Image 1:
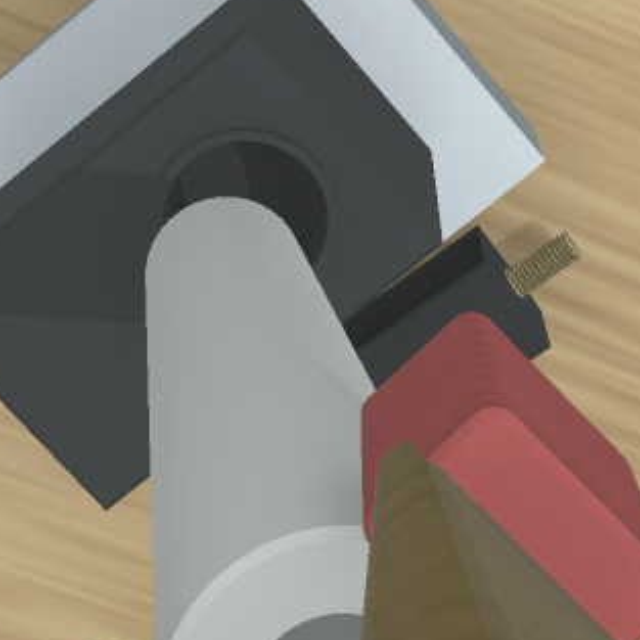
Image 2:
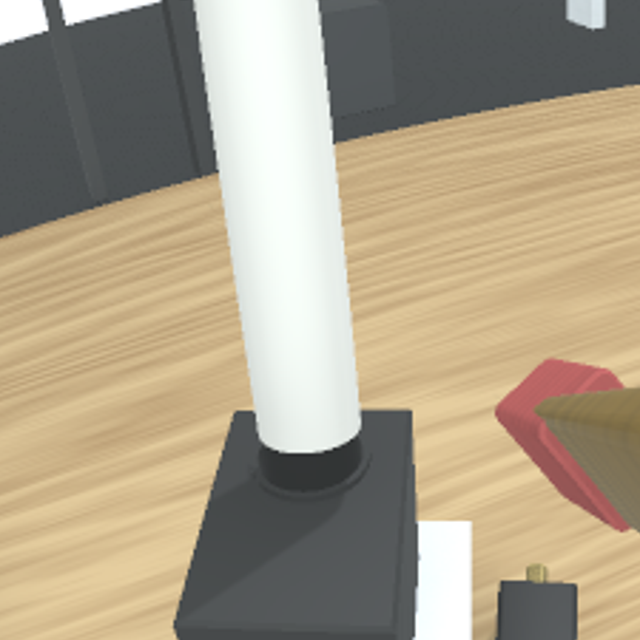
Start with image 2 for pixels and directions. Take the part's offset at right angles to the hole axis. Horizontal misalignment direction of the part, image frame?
right
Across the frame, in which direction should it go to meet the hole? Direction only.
left
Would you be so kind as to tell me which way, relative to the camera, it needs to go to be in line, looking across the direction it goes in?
Away from the camera
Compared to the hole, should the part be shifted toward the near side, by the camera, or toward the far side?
Toward the far side, 4 mm.
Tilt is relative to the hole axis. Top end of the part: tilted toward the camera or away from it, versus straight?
Away
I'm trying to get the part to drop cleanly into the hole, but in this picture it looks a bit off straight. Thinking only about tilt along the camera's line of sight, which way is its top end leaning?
Away from the camera
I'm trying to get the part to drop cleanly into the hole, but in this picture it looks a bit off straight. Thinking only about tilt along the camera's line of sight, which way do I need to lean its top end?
Toward the camera
